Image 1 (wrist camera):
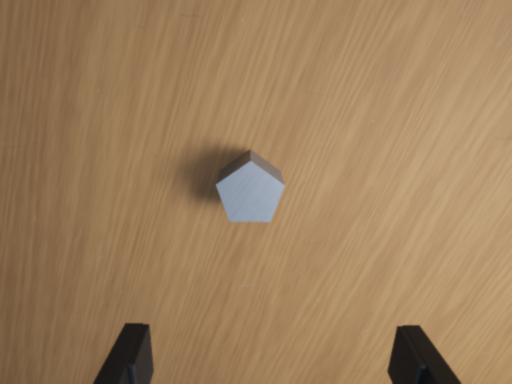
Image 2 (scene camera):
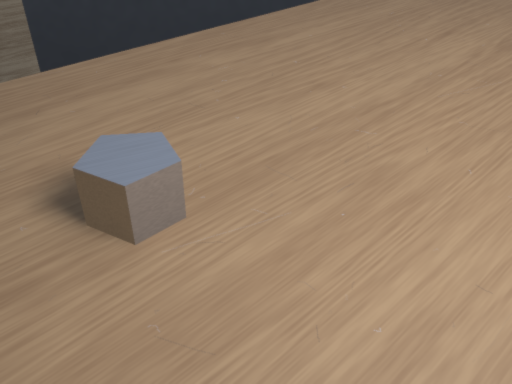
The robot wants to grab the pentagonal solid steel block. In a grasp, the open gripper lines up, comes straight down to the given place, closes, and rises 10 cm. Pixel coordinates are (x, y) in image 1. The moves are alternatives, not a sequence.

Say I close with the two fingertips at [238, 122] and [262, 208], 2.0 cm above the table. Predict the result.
A finger hits the pentagonal solid steel block on the way in.

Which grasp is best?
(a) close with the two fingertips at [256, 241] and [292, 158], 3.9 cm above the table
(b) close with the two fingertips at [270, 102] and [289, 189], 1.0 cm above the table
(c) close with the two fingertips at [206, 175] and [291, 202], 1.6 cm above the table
(c)

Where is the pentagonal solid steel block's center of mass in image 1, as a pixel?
[250, 187]

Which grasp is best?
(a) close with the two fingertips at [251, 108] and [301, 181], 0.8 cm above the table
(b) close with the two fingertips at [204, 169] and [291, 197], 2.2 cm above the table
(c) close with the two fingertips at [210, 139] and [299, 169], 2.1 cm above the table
(b)

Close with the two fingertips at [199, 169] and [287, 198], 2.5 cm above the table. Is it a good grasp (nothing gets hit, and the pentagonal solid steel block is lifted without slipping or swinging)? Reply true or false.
true

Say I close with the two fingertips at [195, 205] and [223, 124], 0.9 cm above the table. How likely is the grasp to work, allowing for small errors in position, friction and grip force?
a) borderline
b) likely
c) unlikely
c

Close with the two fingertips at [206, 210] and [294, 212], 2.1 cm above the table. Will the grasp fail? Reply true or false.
false

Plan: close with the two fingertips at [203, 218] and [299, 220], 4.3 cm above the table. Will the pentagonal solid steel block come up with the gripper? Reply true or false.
false

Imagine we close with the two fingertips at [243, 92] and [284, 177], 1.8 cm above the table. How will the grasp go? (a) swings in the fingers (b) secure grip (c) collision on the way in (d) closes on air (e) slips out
c

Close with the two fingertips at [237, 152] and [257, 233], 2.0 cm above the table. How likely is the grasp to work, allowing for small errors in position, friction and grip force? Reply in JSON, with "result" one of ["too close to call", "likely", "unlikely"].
{"result": "likely"}
